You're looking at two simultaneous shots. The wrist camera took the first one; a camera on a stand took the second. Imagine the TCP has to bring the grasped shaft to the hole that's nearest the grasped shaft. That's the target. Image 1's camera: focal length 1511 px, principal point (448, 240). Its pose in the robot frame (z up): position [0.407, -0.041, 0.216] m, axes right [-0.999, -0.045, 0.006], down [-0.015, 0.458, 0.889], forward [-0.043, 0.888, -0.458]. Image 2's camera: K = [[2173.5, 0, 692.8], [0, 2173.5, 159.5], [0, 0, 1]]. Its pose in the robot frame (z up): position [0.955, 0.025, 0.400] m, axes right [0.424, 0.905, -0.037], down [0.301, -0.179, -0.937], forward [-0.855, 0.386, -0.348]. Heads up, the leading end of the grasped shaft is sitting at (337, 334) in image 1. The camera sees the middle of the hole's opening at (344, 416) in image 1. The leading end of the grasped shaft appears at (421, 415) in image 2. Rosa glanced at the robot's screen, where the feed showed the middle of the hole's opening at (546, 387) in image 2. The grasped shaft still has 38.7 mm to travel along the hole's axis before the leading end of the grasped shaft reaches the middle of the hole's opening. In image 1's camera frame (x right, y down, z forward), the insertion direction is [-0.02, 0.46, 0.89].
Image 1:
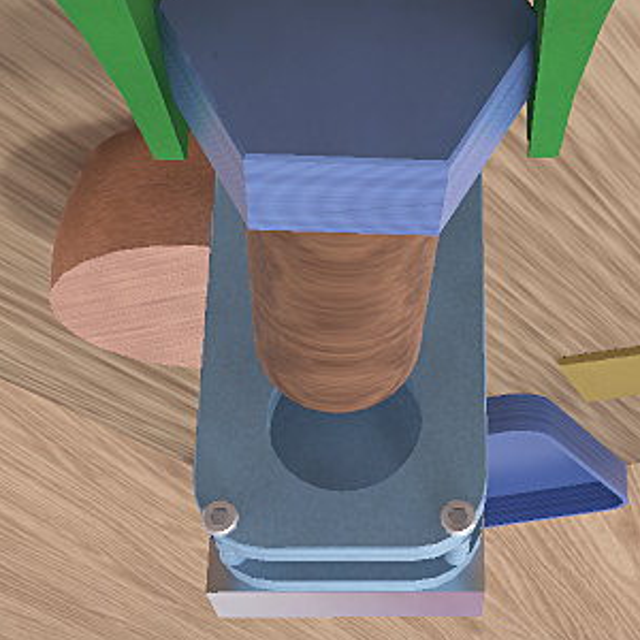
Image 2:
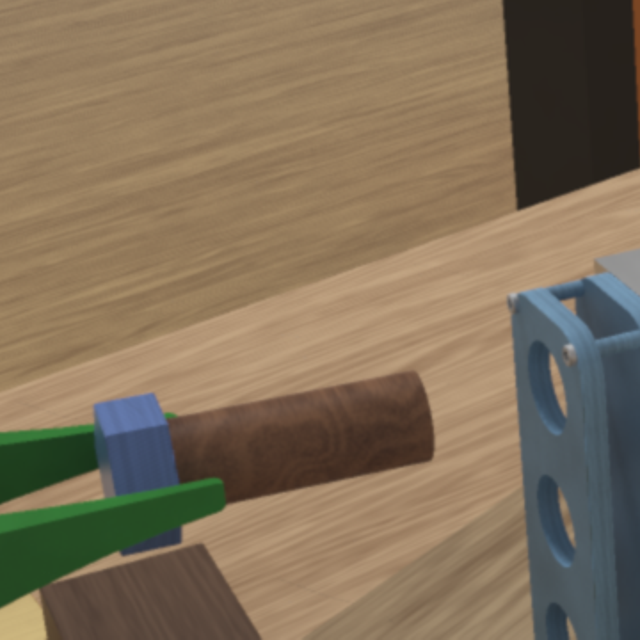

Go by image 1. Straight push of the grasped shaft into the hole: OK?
No. Swing the grasped shaft's back end 4° left, pivoting on its leading end. Move the grasped shaft 1 mm away from the camera. Then slide it straight in.
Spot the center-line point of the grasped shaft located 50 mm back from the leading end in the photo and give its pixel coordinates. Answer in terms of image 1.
(344, 183)
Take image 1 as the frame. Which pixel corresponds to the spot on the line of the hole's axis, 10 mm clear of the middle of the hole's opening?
(342, 396)
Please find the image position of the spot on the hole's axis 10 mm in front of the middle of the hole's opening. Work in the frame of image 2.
(515, 395)
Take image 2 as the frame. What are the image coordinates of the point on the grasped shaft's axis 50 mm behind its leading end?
(246, 451)
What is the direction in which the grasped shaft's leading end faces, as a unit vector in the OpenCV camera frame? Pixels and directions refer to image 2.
[0.92, -0.16, 0.36]
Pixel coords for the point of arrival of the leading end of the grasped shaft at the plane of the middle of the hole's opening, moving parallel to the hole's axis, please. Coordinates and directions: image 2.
(545, 384)
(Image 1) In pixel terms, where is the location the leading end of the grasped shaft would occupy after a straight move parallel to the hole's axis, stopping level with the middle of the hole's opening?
(348, 419)
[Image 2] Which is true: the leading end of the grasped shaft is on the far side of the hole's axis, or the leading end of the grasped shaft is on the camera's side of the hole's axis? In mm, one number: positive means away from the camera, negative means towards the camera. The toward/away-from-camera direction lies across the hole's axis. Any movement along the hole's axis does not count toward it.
0
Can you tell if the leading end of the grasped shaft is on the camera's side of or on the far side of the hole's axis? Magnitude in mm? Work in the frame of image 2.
0 mm
